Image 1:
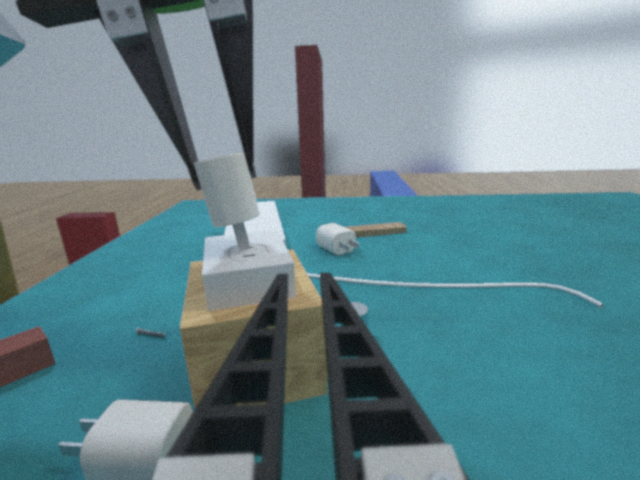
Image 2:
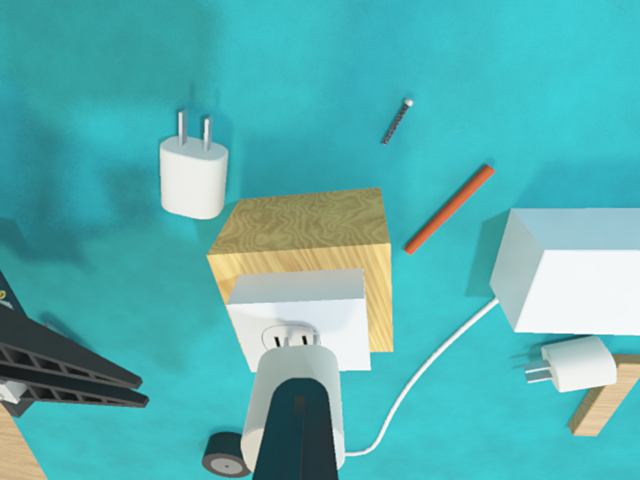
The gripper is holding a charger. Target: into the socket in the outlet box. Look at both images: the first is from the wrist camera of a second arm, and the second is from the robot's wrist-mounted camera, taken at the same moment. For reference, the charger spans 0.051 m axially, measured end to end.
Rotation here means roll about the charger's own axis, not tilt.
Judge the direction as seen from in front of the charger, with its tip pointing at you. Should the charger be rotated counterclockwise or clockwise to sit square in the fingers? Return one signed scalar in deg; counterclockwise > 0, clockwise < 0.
5

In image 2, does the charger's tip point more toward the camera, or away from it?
Away

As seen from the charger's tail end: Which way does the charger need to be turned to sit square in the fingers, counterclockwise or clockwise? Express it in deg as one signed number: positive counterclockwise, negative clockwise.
-5
